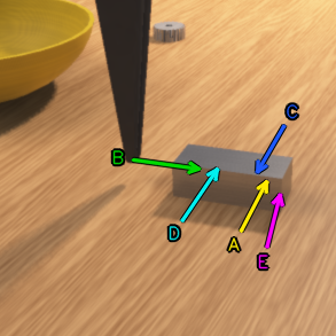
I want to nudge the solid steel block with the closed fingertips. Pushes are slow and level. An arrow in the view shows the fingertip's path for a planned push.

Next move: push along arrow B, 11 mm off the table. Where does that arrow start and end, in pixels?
From [133, 159] to [198, 168]

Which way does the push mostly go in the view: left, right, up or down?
right

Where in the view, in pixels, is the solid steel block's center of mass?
[232, 176]

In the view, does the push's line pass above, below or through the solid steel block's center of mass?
Through it

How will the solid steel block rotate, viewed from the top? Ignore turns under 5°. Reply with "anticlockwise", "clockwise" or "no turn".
no turn
